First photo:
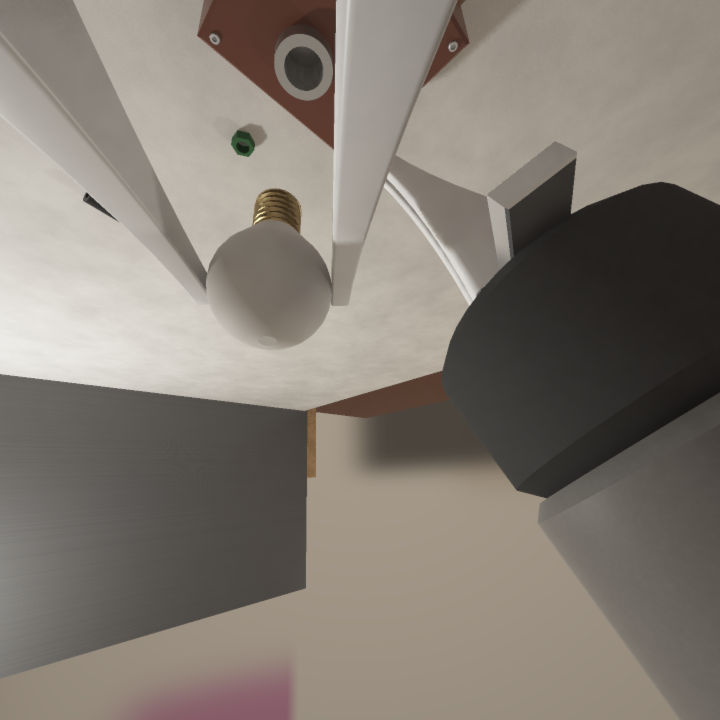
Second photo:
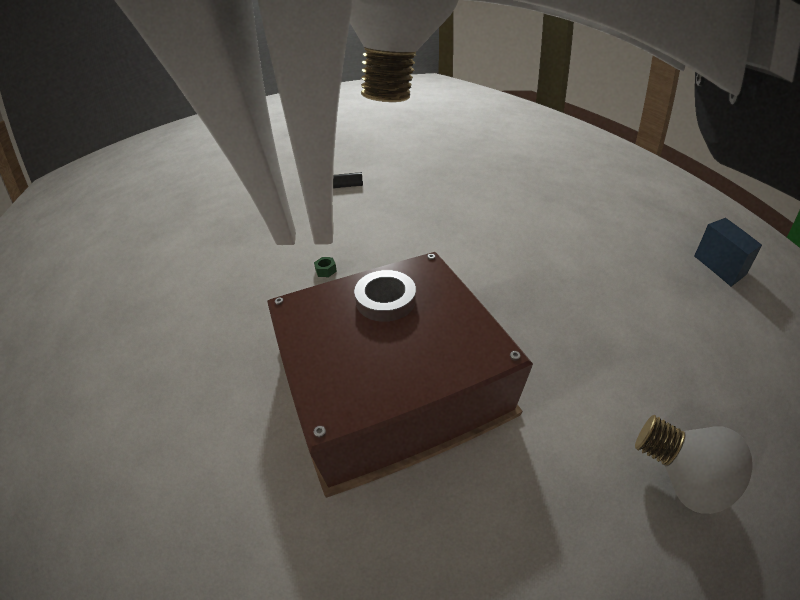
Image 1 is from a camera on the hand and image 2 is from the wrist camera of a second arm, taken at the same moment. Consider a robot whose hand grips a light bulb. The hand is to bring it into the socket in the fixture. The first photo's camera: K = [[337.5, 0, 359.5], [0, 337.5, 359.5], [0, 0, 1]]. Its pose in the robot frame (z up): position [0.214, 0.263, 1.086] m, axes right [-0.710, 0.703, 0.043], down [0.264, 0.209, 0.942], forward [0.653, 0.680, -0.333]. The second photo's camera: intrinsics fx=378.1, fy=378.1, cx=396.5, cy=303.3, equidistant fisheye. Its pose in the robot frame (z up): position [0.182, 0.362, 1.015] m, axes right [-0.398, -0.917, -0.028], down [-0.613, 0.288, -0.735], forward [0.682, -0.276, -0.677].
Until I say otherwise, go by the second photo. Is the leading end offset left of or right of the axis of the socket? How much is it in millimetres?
right, 3.7 mm

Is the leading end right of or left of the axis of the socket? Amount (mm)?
right, 3.7 mm

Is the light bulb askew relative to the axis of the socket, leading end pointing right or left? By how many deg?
left, 7°

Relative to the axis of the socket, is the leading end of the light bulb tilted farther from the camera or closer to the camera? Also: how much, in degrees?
farther, 4°

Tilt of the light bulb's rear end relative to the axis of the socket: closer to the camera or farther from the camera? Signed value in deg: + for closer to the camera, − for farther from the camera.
+4

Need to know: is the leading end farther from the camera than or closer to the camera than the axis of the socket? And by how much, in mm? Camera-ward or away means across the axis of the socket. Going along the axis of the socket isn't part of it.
farther, 7.5 mm

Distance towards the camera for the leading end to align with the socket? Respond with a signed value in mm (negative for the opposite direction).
+7.5

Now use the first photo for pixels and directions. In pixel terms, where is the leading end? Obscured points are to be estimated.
(278, 207)

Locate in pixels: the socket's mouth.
(304, 69)

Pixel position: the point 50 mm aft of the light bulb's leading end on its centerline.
(269, 318)

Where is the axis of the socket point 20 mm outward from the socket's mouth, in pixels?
(303, 100)

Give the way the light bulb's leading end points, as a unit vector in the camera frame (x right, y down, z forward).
[-0.06, -0.88, 0.47]

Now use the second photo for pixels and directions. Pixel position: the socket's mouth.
(385, 289)

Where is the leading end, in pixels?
(385, 95)

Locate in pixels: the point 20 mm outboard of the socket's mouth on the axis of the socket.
(382, 250)

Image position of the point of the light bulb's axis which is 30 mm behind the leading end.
(394, 9)

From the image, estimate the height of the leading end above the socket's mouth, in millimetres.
78.1 mm

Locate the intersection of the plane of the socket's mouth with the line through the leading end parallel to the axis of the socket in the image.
(393, 277)

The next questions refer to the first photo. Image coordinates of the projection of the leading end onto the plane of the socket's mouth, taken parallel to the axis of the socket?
(285, 69)
